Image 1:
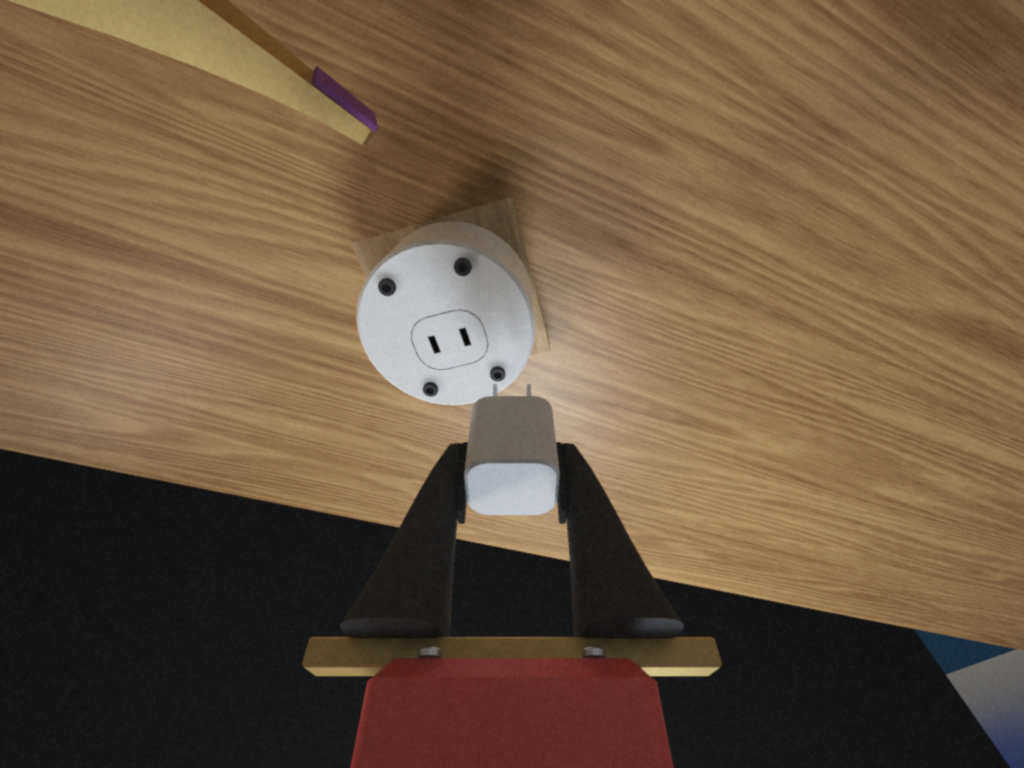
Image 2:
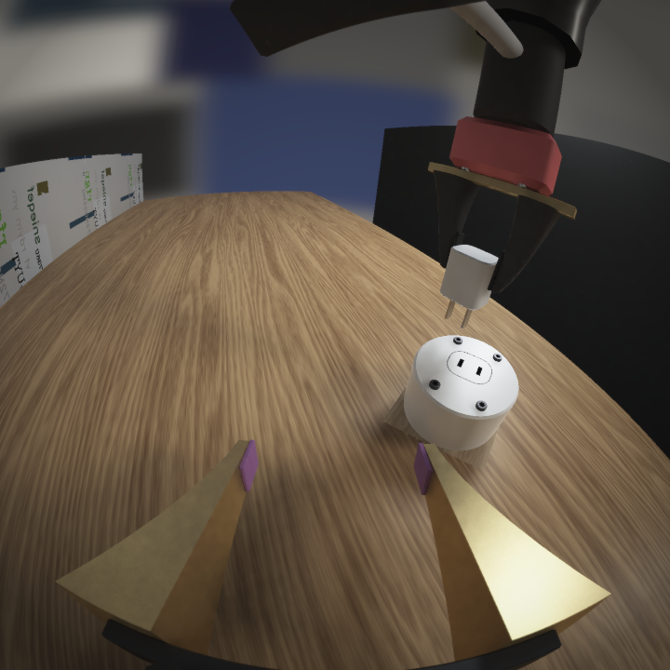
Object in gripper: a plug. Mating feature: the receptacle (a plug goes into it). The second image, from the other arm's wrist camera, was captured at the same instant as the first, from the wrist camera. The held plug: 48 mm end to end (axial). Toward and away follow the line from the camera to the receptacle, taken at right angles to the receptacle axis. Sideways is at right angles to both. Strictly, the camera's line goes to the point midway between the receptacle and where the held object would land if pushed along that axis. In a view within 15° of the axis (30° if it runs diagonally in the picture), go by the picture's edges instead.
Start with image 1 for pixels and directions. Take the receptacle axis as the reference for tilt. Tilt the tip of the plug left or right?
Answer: Right
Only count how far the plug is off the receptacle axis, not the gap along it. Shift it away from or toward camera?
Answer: Toward
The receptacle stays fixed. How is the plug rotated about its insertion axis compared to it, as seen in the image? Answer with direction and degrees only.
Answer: clockwise 15 degrees
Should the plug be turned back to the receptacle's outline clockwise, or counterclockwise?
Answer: counterclockwise
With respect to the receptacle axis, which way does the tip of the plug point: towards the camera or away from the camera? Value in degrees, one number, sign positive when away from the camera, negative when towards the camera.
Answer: -7
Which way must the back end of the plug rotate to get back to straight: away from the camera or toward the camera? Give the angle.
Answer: Toward the camera, 7°
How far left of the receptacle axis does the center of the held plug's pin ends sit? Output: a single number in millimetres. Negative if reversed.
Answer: -27
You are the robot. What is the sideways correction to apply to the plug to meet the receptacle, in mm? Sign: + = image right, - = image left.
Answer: -27 mm
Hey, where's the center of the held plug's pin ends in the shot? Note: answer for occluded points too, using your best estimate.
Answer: (512,389)
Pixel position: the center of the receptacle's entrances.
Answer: (449,340)
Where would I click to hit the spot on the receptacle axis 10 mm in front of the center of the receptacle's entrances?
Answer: (445,352)
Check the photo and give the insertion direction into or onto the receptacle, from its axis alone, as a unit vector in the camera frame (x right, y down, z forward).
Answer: [0.01, -0.51, 0.86]
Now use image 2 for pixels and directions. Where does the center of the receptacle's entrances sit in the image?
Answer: (469,366)
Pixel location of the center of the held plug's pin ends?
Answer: (455,322)
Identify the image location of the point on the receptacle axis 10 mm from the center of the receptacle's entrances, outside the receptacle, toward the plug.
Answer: (474,355)
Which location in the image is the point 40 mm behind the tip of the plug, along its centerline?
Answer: (473,265)
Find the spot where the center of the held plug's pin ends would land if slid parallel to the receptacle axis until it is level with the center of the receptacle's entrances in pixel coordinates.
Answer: (451,336)
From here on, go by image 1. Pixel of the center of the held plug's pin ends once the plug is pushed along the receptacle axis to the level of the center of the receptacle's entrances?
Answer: (512,374)
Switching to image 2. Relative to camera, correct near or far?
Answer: Near
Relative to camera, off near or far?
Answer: Far
